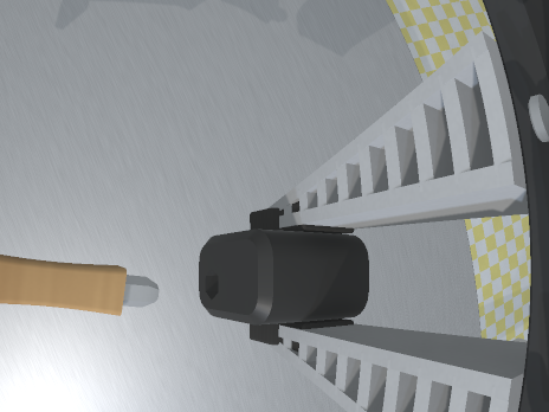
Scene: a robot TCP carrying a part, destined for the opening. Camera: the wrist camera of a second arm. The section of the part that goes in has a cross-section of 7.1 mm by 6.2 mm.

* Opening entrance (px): [211, 284]
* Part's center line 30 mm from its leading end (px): [25, 280]
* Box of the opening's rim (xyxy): [205, 269, 218, 299]
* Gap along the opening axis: 11.9 mm
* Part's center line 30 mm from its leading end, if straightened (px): [24, 294]
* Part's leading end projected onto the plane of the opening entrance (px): [202, 292]

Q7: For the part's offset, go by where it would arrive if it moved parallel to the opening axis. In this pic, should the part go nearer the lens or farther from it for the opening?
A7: Nearer

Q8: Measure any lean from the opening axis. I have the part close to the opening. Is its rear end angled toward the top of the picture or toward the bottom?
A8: Top
